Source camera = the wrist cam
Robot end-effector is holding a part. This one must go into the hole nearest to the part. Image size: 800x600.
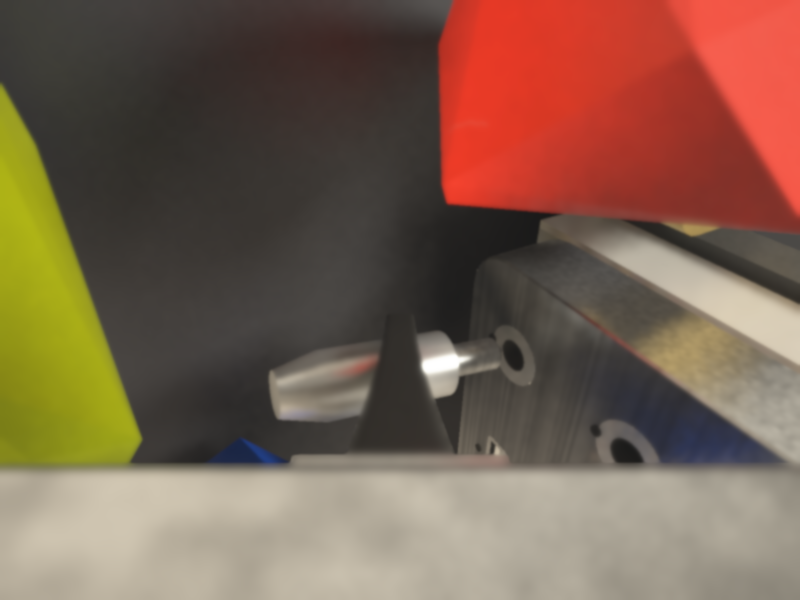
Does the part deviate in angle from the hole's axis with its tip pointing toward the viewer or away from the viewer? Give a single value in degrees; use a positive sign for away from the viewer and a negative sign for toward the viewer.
3
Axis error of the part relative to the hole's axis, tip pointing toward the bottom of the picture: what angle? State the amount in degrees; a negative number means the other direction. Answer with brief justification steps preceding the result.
Tip at [495, 352]
30 mm back along its center line: [334, 383]
If it were straight, that would be at [339, 412]
The difference has a component of 29.1 px toward the top of the picture
At about 6.54 px/mm, that's 29.1 / 6.54 = 4.4 mm
Its tail end leans asin(4.4 / 30) = 8° that way, so its tip points toward the bottom of the picture
Answer: 8
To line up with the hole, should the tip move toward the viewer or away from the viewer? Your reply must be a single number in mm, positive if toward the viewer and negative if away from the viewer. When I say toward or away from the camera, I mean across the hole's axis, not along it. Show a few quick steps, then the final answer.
Tip at [495, 352], hole at [513, 355]
Gap along the axis ≈ 4.3 mm
Pushed straight in, it lands at [514, 345]
Its miss has a component of 5.1 px toward the viewer
Scale that way ≈ 3.05 px/mm
Offset = 5.1 / 3.05 = 1.7 mm
Answer: -1.7
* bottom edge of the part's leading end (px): [498, 363]
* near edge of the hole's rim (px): [522, 352]
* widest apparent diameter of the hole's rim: 34 px
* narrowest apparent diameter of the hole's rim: 19 px
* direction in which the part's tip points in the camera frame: [0.90, -0.11, 0.41]
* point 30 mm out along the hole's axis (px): [365, 413]
